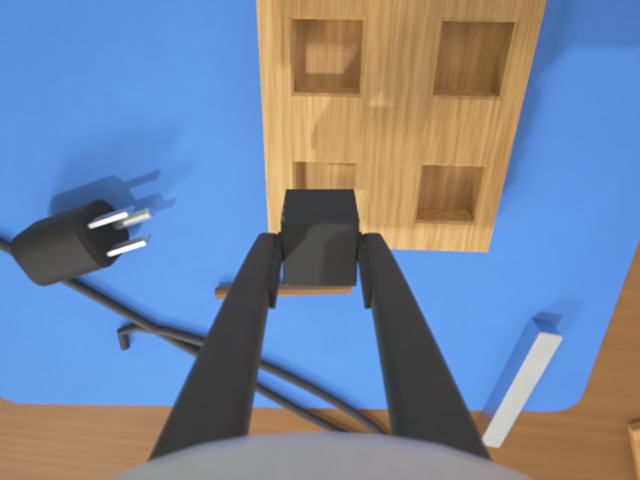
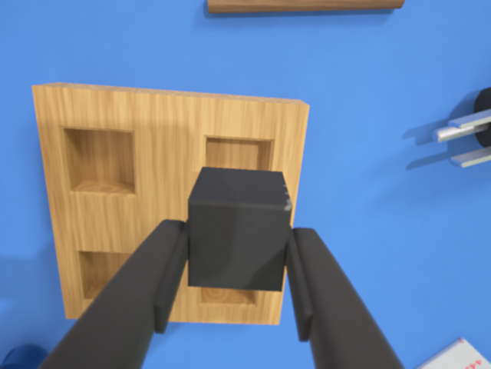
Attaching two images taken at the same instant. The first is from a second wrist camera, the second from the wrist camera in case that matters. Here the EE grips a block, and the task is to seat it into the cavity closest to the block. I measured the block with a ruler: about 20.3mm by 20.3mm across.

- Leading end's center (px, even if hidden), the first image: (320, 218)
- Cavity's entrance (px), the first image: (324, 191)
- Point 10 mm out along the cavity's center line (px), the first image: (323, 202)
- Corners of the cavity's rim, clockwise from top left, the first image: (295, 162), (356, 163), (353, 218), (296, 217)
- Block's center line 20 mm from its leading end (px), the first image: (320, 251)
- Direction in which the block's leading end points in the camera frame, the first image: [0.00, -0.49, 0.87]
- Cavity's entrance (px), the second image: (236, 171)
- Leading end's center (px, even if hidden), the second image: (240, 204)
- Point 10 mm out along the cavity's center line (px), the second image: (237, 181)
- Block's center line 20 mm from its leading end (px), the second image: (237, 243)
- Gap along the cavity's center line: 24.5 mm
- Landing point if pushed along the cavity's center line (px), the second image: (238, 174)
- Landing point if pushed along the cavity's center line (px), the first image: (323, 188)
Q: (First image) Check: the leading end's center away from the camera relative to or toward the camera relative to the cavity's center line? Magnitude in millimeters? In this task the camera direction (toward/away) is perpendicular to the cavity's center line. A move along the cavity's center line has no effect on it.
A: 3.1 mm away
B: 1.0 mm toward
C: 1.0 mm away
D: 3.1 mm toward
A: B
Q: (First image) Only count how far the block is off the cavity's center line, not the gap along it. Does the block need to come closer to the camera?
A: No.
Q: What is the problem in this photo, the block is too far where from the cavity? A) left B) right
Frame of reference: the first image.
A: A
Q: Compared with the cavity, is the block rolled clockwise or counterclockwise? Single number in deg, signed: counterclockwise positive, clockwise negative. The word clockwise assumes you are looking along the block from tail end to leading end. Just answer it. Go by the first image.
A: +1
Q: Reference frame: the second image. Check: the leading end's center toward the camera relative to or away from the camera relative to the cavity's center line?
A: Away
